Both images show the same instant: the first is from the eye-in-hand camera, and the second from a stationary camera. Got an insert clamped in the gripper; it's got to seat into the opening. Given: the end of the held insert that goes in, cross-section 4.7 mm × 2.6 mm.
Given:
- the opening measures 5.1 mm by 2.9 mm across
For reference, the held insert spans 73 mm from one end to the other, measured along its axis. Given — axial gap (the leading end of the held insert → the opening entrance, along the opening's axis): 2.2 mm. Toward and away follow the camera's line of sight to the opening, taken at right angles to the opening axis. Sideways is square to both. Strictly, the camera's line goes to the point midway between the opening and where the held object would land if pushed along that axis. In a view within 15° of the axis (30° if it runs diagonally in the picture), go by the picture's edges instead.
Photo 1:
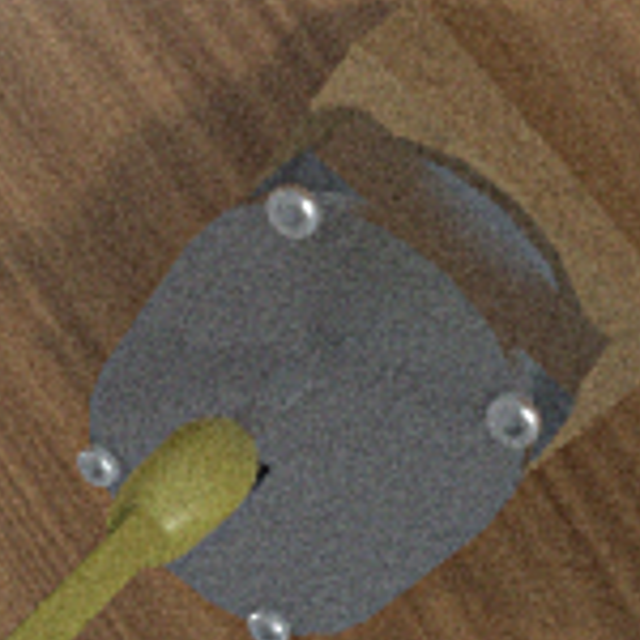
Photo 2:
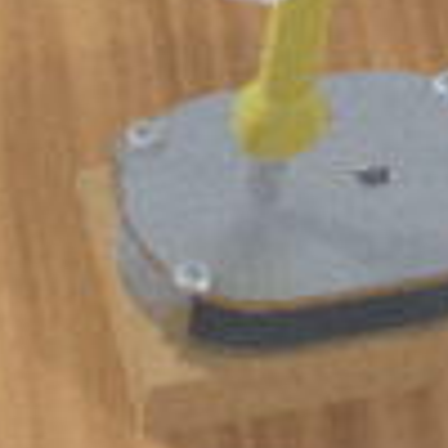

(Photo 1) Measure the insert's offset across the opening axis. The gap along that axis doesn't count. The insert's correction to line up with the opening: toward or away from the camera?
Away
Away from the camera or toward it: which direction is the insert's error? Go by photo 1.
Toward the camera.
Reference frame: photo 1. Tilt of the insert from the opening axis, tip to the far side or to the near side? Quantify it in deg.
0°
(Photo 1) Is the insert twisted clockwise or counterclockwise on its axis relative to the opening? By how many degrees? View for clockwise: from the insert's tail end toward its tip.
Can't tell exactly from this view: probably between 15° clockwise and 16° counterclockwise. A closer look or another angle would help.
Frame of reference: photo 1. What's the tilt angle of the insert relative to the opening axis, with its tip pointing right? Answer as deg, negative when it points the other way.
0
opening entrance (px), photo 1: (248, 471)
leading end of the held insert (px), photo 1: (297, 374)
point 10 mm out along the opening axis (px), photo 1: (188, 534)
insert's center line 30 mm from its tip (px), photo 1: (82, 592)
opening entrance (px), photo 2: (374, 176)
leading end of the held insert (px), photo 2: (263, 201)
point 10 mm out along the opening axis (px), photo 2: (386, 128)
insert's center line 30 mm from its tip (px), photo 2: (293, 50)
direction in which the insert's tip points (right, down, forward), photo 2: [-0.01, 0.60, 0.80]
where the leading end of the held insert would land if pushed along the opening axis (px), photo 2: (261, 211)
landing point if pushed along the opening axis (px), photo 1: (310, 361)
